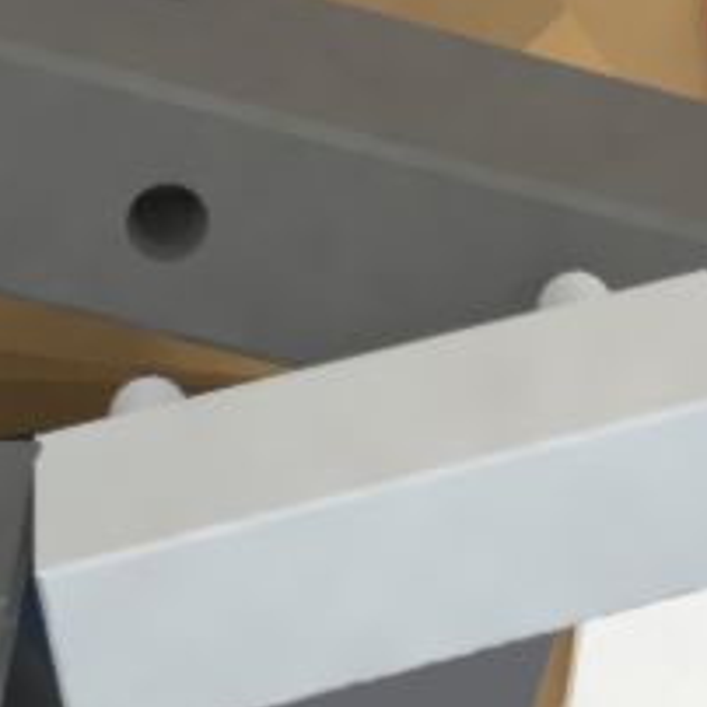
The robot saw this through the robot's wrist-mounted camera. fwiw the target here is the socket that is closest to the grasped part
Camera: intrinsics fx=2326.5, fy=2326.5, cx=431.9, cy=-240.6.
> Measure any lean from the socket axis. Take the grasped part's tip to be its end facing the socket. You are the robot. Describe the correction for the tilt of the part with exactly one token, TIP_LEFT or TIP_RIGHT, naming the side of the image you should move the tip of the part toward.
TIP_RIGHT

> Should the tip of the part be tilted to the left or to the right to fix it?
The tip should be tilted to the right.

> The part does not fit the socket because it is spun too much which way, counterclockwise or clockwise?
counterclockwise

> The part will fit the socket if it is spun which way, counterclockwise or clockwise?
clockwise

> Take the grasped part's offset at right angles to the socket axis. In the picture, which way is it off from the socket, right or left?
left

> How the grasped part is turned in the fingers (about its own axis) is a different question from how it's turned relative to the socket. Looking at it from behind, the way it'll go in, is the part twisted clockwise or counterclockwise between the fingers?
counterclockwise

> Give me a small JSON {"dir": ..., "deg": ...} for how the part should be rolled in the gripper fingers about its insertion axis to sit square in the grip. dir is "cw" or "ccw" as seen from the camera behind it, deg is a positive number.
{"dir": "cw", "deg": 12}

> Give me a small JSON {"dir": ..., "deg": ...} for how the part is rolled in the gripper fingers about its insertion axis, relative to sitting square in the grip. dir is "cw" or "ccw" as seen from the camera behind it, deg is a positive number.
{"dir": "ccw", "deg": 12}

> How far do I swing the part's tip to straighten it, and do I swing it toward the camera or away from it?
4°, toward the camera

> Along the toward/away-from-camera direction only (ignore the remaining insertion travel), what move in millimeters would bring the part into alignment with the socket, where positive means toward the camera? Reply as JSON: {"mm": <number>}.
{"mm": 5.0}
